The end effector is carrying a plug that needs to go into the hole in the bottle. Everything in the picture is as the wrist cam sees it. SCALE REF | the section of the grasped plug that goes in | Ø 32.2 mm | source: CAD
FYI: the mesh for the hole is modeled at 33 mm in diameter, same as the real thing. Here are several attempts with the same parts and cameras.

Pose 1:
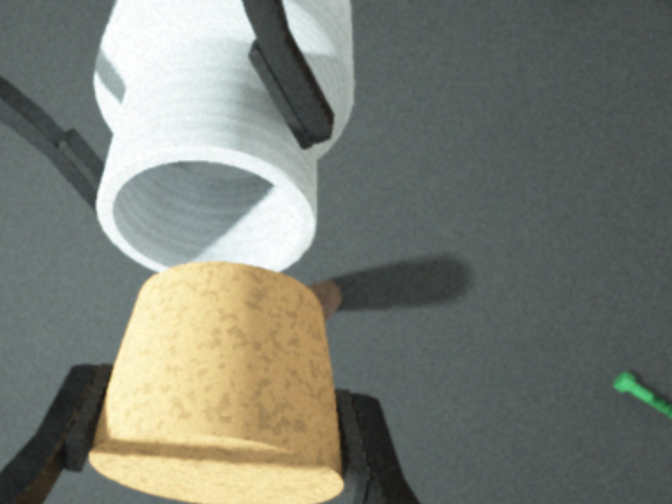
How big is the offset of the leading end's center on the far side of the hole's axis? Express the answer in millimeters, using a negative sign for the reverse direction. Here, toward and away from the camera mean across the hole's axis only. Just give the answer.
0.0
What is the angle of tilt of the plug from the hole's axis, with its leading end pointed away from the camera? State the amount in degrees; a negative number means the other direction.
0
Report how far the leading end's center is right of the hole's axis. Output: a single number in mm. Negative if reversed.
5.7
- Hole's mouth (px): [205, 225]
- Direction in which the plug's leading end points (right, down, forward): [0.11, -0.82, 0.56]

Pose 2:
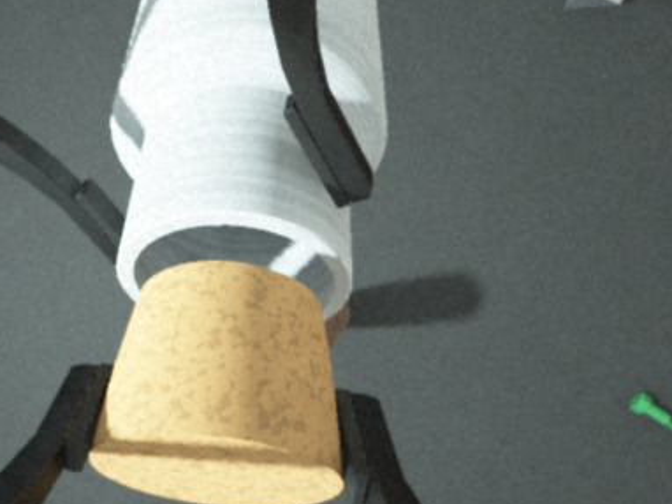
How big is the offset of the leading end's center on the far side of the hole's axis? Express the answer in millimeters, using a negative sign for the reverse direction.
0.0
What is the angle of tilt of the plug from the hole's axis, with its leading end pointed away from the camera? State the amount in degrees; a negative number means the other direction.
0
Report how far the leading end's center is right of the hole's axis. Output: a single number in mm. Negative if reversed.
0.0
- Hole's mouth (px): [232, 285]
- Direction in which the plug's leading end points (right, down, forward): [0.11, -0.82, 0.56]

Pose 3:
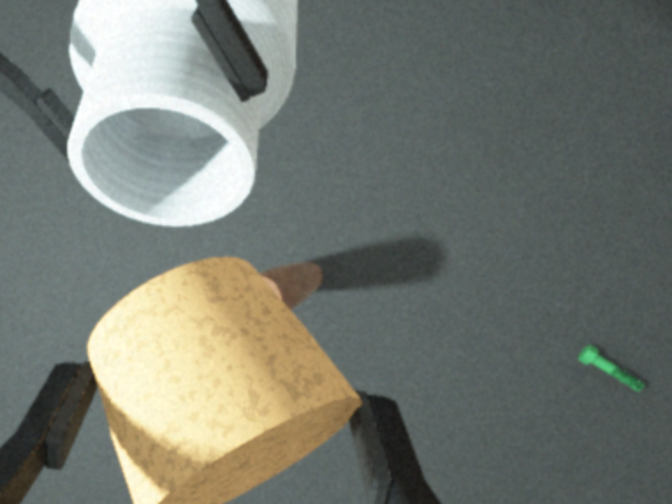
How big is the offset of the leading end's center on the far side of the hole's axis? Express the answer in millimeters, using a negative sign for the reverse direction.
-8.8
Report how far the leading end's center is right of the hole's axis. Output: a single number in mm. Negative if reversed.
7.0
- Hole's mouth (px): [161, 169]
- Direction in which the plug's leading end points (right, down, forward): [-0.45, -0.75, 0.48]

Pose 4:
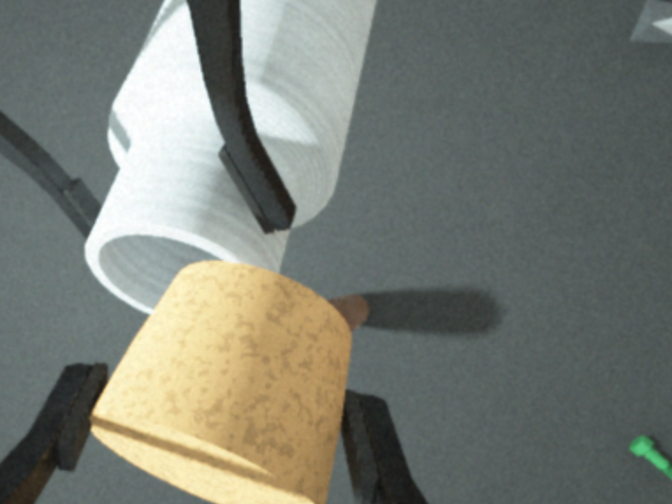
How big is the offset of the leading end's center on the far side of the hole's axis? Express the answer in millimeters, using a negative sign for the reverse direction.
-21.1
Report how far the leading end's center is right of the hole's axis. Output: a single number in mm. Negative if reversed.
15.8
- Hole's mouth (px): [175, 283]
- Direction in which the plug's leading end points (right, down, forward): [0.37, -0.79, 0.49]

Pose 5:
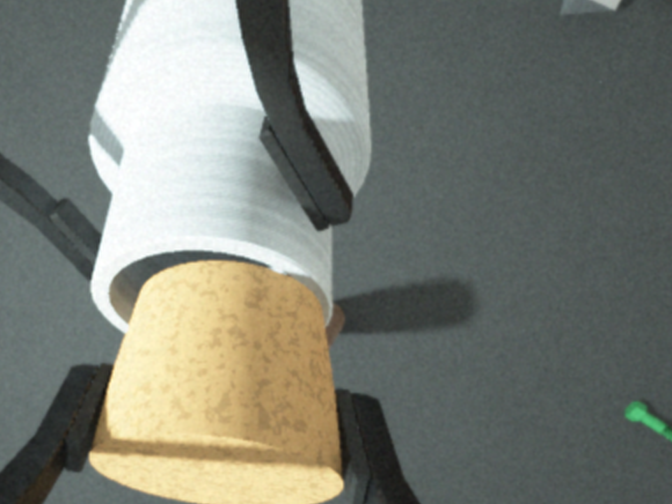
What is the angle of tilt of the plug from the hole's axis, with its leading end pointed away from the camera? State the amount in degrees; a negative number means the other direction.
0
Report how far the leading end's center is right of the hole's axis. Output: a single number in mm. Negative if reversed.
3.2
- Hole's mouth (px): [210, 309]
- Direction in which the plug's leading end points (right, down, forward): [0.11, -0.82, 0.56]

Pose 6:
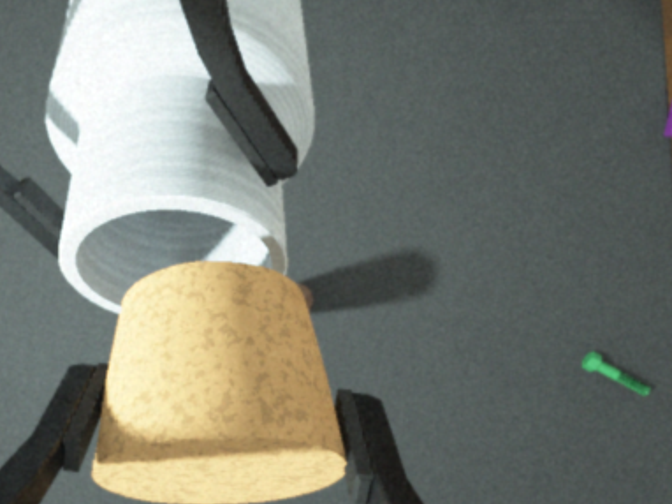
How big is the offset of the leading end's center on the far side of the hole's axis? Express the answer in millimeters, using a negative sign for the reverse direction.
-1.0
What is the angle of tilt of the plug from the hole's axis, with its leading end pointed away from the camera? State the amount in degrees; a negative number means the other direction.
0
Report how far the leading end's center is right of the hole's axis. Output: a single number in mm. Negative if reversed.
6.7
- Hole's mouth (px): [173, 270]
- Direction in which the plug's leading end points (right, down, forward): [-0.02, -0.83, 0.56]

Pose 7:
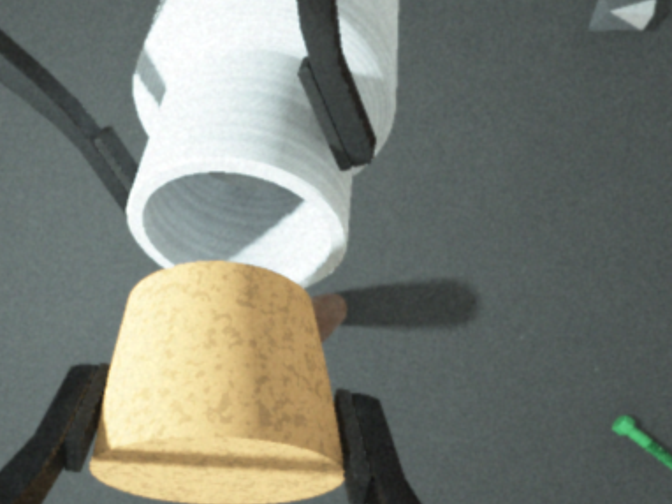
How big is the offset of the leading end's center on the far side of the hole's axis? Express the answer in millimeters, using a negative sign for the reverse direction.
-0.2
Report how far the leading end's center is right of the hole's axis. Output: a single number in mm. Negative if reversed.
0.2
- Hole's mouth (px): [233, 237]
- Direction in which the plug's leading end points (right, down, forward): [0.04, -0.83, 0.56]

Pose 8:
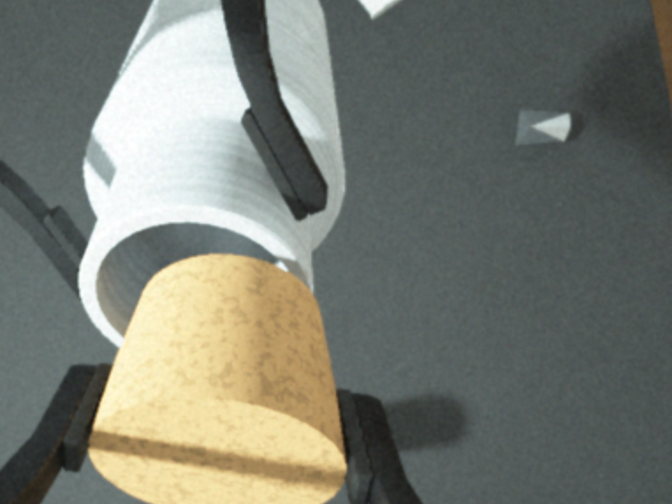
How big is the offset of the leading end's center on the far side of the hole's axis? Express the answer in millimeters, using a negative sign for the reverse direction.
1.2
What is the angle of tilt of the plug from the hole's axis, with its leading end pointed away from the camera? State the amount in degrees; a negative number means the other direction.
-5
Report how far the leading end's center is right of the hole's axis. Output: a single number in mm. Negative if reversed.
5.9
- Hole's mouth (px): [194, 301]
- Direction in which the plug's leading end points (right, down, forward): [0.11, -0.71, 0.70]
